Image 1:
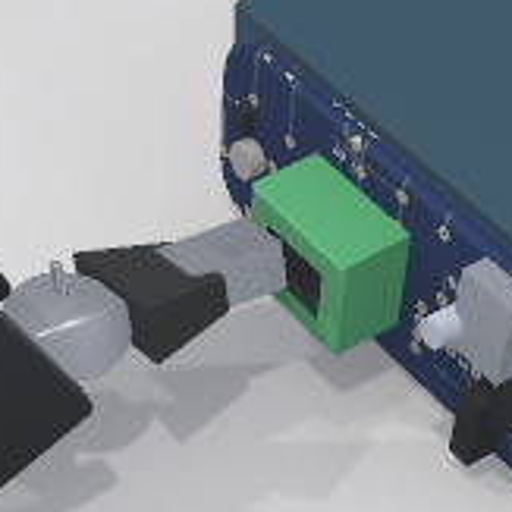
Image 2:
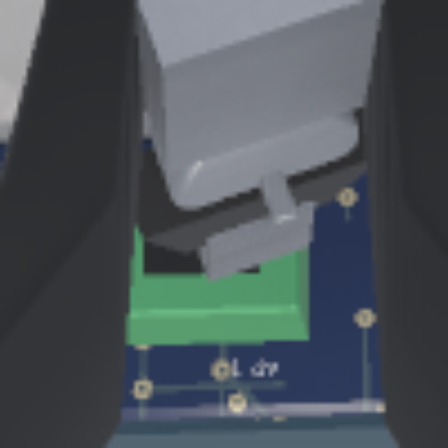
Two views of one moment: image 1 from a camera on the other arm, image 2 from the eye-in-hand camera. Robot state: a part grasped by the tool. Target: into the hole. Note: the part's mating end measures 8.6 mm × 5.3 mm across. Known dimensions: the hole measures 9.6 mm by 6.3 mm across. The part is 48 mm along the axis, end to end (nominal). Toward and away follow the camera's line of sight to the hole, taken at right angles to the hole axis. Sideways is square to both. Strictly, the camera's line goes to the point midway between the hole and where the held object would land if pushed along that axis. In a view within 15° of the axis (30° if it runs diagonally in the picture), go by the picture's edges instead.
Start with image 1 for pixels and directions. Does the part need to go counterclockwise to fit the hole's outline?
No
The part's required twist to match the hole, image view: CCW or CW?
CW
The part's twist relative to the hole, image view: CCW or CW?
CCW
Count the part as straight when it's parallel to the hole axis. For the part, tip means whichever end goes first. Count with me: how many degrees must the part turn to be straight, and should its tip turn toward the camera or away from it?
4 degrees, away from the camera.
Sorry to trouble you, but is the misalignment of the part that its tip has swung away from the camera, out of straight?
No
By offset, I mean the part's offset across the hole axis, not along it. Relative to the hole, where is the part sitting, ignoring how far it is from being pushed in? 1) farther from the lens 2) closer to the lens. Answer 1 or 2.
1
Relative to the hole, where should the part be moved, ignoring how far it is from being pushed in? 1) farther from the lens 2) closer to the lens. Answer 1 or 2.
2
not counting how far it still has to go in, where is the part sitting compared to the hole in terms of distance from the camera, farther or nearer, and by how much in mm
farther, 2.2 mm
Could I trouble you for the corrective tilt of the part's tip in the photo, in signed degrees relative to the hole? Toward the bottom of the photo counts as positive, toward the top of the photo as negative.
-5°
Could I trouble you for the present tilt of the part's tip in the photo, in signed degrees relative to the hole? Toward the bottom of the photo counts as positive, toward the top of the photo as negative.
+5°
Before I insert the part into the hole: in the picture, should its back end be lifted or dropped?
Dropped
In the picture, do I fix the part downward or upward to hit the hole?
Fix it downward in the picture.
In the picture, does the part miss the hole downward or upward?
It misses upward in the picture.
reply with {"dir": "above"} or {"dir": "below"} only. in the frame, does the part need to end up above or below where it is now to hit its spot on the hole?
{"dir": "below"}
